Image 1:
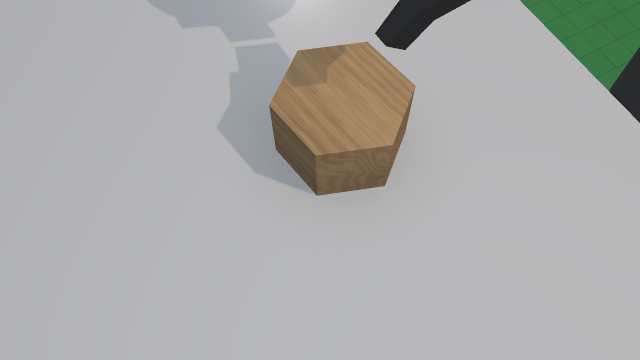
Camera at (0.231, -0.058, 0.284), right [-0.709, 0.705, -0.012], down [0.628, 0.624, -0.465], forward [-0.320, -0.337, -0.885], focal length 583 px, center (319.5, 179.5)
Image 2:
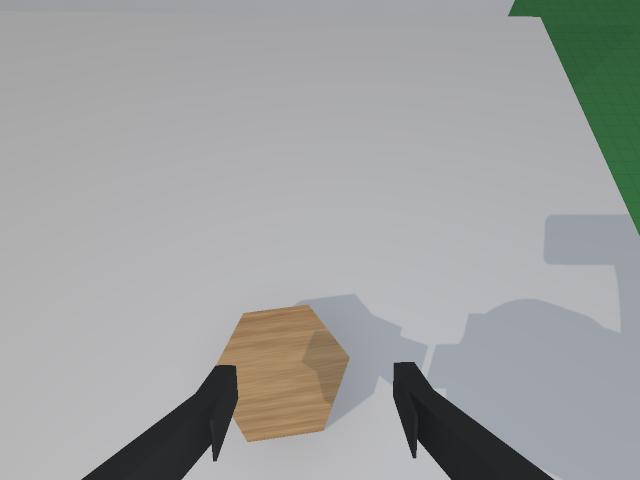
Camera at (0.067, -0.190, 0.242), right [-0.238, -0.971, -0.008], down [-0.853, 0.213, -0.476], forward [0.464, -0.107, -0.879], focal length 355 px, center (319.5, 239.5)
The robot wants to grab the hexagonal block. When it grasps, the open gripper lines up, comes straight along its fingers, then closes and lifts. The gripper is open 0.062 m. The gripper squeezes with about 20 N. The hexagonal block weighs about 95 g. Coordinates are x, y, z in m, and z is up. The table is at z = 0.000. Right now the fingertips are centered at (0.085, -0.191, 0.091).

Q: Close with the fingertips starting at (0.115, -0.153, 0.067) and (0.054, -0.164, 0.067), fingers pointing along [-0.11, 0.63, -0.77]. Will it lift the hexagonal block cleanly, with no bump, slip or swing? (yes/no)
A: no
